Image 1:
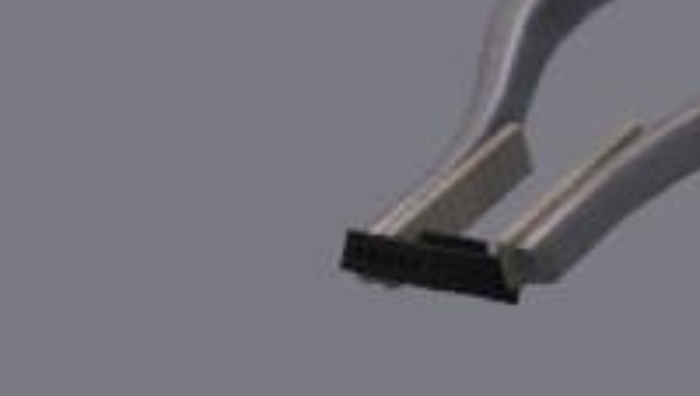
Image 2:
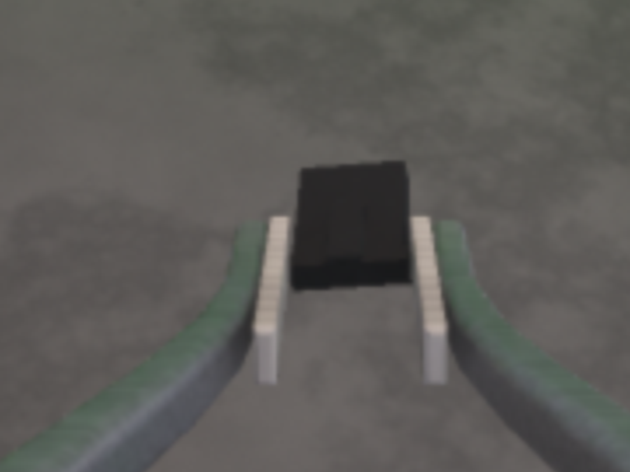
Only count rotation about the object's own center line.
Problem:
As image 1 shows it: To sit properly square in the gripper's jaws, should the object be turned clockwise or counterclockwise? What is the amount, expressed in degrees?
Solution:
counterclockwise, 10°
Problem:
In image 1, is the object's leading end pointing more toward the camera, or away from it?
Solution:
toward
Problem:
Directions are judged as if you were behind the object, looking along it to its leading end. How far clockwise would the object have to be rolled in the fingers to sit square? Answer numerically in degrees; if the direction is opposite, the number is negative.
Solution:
10
